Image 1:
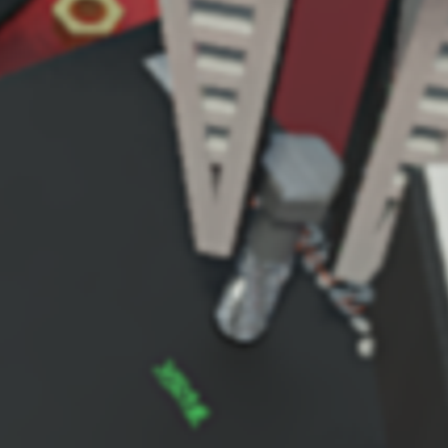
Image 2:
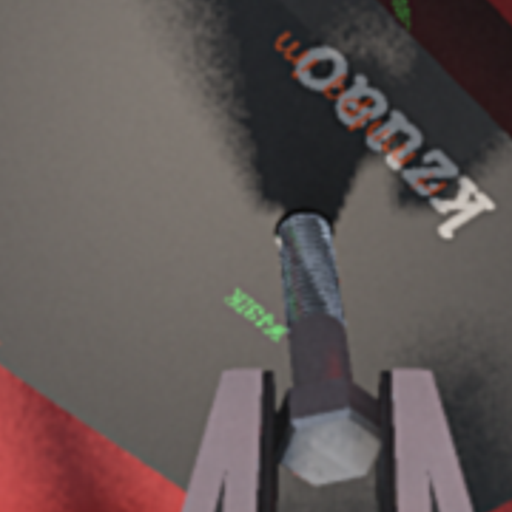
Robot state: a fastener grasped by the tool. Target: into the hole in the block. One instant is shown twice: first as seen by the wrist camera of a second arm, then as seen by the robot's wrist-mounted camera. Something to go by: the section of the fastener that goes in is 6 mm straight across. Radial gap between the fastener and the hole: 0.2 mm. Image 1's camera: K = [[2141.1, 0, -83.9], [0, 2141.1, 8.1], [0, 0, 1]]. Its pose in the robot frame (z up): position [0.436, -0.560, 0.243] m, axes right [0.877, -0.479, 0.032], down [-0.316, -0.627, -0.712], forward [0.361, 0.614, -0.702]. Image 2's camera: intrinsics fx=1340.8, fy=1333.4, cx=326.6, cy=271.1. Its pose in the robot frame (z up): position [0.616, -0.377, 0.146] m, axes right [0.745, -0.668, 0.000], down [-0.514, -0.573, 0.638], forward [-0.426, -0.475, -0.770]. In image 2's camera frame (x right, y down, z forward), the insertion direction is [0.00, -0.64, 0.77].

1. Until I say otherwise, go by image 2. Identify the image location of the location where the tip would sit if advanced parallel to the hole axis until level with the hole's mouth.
(304, 231)
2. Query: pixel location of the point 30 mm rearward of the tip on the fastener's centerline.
(330, 442)
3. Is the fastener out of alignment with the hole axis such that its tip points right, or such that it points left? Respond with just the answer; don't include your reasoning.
Left
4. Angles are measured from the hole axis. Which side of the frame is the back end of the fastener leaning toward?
Right
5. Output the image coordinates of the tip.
(304, 233)
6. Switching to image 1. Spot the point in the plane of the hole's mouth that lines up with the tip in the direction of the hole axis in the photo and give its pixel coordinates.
(240, 322)
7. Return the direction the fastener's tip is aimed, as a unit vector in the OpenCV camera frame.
[-0.11, 0.67, 0.73]
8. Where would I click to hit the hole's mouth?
(240, 323)
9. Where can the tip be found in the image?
(240, 320)
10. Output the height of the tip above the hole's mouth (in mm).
0 mm
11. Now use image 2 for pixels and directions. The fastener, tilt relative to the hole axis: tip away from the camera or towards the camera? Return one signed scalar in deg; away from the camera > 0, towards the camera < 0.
-2
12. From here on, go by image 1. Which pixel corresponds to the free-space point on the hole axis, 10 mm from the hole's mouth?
(251, 272)
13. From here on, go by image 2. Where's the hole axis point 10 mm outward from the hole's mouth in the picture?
(303, 291)
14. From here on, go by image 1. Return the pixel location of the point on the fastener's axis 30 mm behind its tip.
(300, 171)
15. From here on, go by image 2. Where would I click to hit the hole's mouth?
(304, 232)
